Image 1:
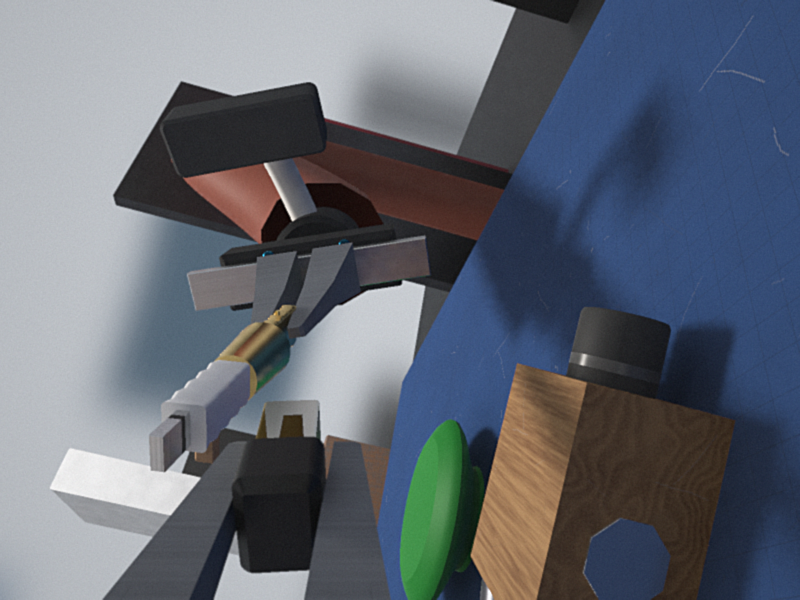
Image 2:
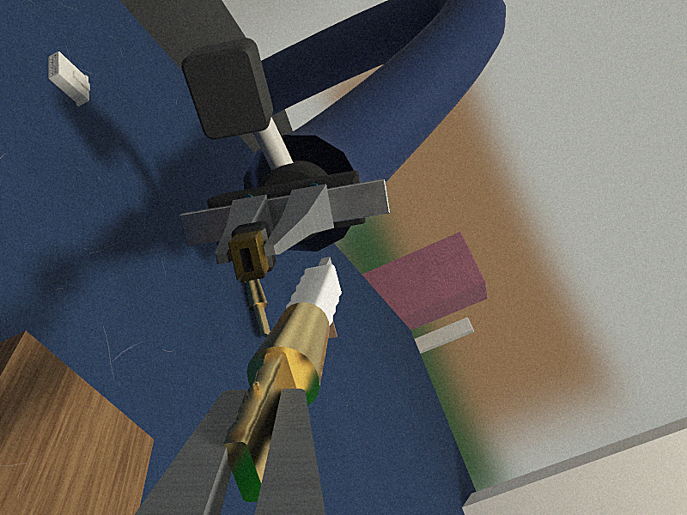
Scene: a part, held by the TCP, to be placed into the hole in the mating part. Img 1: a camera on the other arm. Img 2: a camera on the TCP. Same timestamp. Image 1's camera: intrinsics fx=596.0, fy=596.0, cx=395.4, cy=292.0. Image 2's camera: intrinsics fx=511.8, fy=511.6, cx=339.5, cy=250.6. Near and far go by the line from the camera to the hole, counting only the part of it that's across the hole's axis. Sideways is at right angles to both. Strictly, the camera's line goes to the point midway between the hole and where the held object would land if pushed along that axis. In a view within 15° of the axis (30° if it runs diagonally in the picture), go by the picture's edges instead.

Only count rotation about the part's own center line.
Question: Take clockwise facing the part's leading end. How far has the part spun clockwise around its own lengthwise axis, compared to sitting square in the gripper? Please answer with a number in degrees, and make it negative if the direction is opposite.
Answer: 12

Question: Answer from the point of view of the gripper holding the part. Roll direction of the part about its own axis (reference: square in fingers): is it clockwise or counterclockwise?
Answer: counterclockwise

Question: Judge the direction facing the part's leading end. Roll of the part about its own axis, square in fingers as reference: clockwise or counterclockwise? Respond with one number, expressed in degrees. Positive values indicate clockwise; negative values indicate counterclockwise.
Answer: 12
